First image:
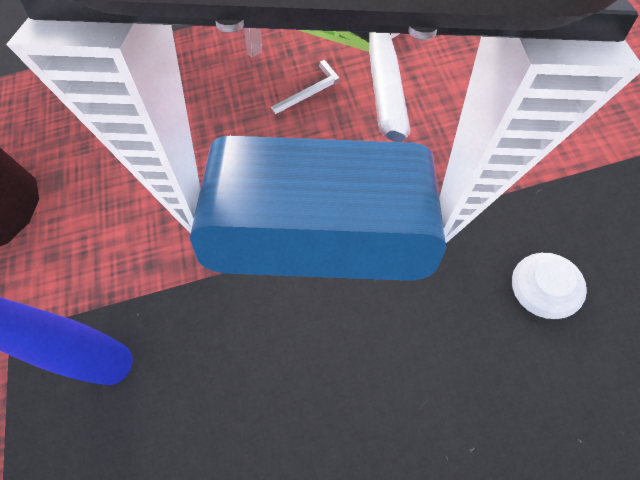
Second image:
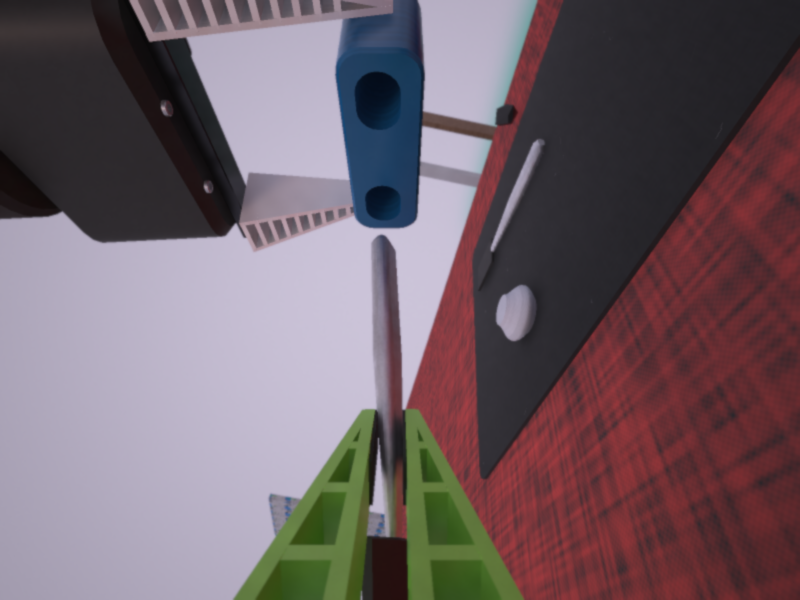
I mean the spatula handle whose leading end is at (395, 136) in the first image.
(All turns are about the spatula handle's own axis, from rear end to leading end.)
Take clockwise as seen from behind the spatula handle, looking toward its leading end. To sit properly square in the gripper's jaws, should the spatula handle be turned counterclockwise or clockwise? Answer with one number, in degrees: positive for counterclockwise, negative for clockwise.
-24

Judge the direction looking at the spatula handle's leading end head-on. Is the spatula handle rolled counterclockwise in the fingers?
No

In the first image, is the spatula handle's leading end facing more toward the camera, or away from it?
Toward

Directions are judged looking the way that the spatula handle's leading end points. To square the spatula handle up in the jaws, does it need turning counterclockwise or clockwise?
Clockwise

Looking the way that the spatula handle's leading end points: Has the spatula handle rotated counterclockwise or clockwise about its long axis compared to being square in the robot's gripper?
Counterclockwise
